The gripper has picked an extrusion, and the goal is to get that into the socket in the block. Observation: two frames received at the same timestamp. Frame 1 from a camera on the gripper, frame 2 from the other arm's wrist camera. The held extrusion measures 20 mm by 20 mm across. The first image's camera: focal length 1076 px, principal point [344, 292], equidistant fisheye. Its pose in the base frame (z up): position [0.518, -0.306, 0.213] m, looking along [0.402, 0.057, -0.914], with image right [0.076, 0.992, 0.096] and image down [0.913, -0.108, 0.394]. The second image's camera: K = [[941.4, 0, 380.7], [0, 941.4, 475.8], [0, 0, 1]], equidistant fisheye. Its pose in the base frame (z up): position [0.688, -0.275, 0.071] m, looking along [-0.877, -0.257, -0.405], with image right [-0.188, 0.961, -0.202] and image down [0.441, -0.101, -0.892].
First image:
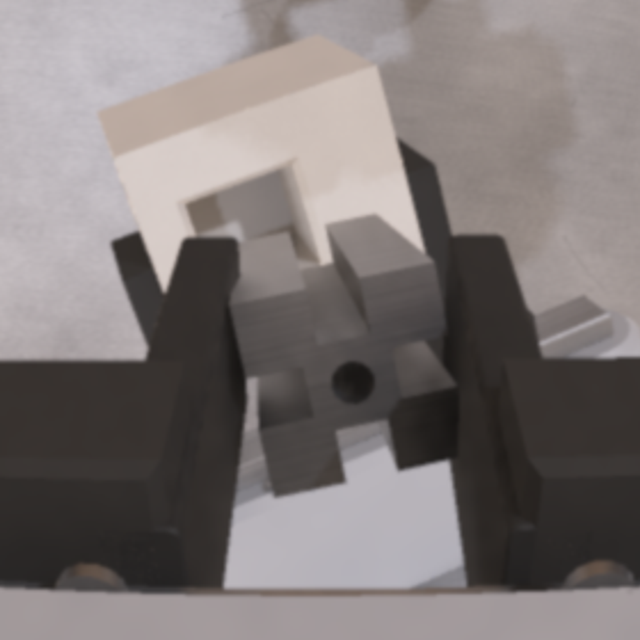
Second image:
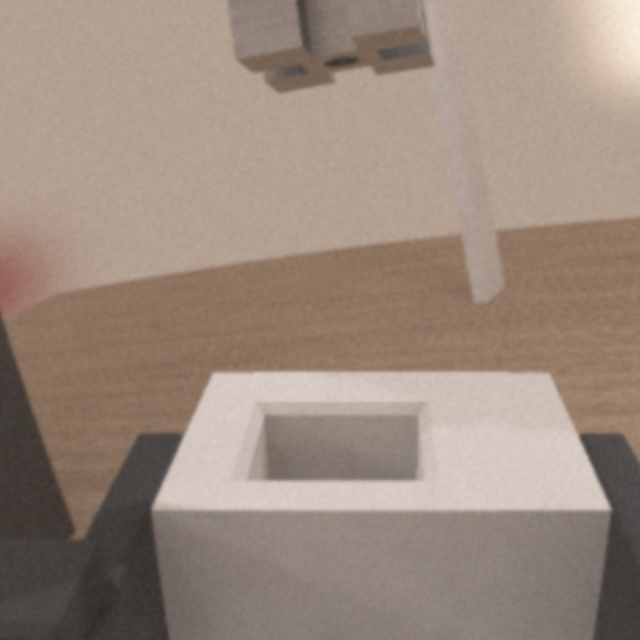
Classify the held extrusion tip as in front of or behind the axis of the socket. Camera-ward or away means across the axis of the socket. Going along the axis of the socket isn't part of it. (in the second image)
behind
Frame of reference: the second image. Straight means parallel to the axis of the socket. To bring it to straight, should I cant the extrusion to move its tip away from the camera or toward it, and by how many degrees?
Tip away from the camera, 16°
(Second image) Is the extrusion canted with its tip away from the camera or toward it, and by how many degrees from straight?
Tip toward the camera, 16°
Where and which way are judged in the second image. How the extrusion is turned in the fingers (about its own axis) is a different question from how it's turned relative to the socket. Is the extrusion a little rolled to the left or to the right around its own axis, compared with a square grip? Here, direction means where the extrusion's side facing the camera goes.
right
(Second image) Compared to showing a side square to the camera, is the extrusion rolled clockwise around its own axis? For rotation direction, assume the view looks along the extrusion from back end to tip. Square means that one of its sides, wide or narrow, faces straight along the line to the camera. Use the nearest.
yes
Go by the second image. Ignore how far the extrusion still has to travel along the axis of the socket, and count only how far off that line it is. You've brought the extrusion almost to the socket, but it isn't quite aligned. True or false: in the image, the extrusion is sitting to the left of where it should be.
False
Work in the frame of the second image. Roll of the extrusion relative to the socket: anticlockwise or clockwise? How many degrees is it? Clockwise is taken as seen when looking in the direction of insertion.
clockwise, 7 deg
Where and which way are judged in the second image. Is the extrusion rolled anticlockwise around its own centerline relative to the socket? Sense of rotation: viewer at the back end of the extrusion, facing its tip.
no
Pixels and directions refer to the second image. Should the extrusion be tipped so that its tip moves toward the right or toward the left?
Its tip should move toward the left.
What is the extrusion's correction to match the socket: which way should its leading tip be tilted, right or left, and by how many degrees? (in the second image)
Left, 8 degrees
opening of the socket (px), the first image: [256, 237]
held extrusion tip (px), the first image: [320, 296]
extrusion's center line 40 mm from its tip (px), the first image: [344, 360]
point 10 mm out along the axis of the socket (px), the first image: [269, 255]
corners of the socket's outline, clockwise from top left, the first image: [185, 206], [293, 166], [323, 266], [220, 305]
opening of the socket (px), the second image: [337, 437]
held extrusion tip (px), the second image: [342, 61]
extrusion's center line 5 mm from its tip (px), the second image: [336, 21]
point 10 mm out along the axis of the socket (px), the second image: [336, 360]
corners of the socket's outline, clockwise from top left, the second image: [263, 405], [418, 405], [425, 475], [243, 475]
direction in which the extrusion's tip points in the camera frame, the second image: [0.14, 0.97, 0.19]
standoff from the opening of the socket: 44.9 mm
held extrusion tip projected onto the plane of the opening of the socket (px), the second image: [346, 417]
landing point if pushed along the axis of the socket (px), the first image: [251, 204]
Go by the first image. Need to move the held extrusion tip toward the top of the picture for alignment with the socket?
no
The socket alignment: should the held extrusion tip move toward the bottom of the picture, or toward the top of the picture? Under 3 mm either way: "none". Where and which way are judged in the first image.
down
